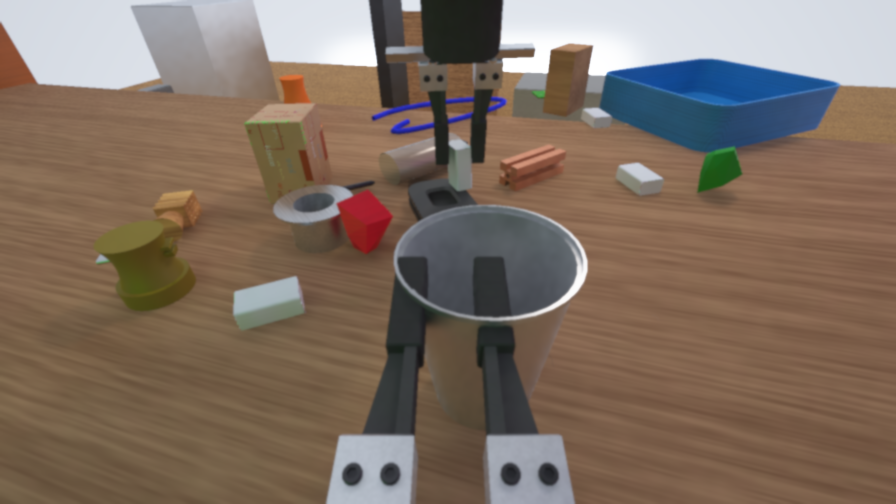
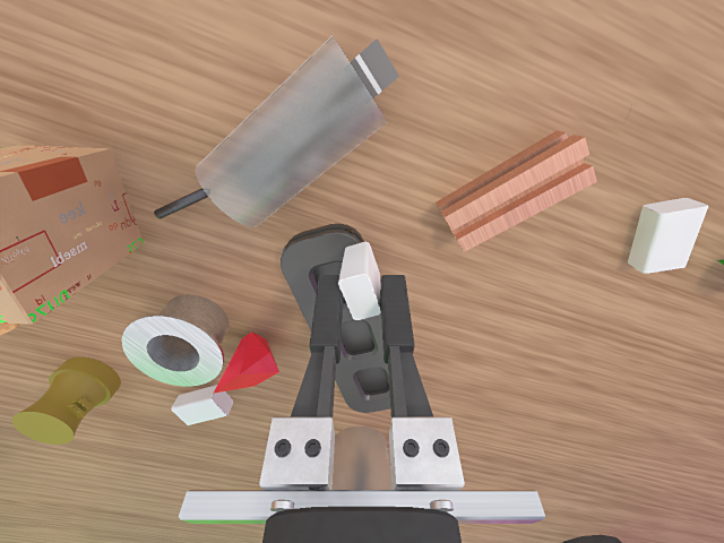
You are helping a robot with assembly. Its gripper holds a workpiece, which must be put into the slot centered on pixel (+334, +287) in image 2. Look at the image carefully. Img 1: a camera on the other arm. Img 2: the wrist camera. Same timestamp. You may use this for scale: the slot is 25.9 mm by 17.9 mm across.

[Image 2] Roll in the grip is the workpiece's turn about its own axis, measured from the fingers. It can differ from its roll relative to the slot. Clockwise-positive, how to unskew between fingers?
+18°
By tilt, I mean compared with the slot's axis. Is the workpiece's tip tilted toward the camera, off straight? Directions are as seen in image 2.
No.
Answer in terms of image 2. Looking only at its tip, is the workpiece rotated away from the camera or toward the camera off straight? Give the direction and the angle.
Away from the camera, 3°
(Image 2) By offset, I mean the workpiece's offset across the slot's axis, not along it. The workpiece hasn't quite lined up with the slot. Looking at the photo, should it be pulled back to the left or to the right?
It should be pulled back to the left.
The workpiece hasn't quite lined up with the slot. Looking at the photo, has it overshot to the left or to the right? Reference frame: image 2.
It has overshot to the right.
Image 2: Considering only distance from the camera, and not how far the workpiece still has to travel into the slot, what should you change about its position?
Move it farther from the camera
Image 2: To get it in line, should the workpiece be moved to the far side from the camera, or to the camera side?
To the far side from the camera, 16.3 mm.
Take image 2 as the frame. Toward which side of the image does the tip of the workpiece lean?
Right
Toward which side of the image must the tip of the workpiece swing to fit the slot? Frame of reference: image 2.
Left
